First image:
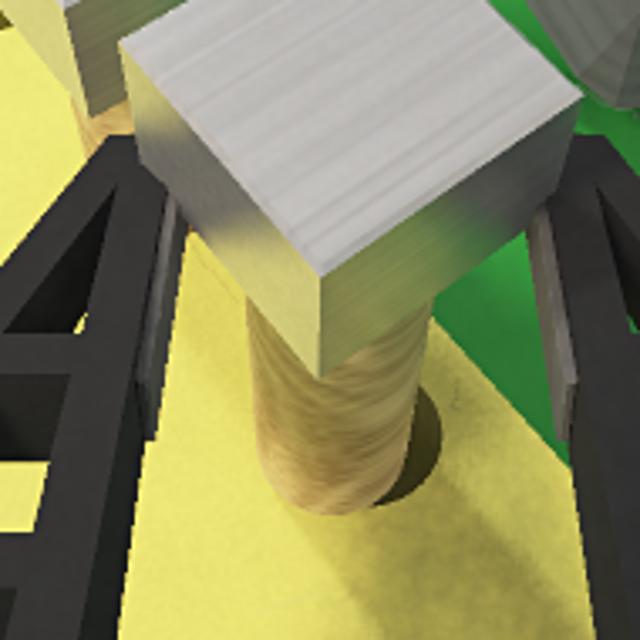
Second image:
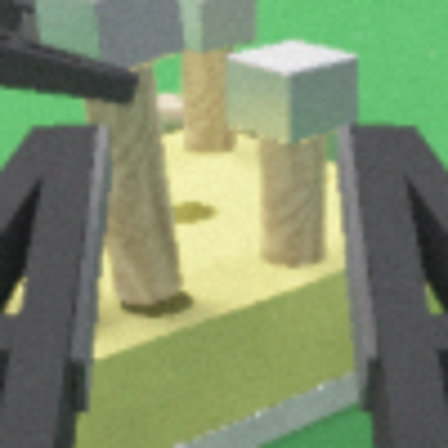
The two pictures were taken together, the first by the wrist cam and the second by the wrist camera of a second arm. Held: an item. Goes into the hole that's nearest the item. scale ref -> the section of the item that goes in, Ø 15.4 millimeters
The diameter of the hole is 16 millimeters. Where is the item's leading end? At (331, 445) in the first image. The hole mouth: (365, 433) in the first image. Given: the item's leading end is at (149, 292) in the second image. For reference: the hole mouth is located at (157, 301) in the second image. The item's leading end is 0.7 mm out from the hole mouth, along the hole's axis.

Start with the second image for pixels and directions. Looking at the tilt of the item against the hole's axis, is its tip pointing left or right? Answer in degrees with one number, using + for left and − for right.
-5
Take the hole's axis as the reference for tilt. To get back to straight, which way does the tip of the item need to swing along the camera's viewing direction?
Toward the camera
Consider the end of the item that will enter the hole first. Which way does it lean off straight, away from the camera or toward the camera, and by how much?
Away from the camera, 2°
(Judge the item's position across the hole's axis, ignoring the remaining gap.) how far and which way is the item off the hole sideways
1.6 mm left
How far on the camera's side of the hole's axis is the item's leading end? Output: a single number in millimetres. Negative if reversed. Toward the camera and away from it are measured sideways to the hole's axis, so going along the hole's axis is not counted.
-3.6
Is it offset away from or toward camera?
Away
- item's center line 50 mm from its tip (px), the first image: (343, 211)
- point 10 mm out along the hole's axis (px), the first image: (366, 389)
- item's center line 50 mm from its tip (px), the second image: (116, 71)
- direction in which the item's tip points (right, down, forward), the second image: [0.11, 0.94, 0.32]
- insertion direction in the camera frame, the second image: [0.03, 0.96, 0.29]
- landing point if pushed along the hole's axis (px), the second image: (149, 295)
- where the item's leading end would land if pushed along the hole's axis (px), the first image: (331, 448)
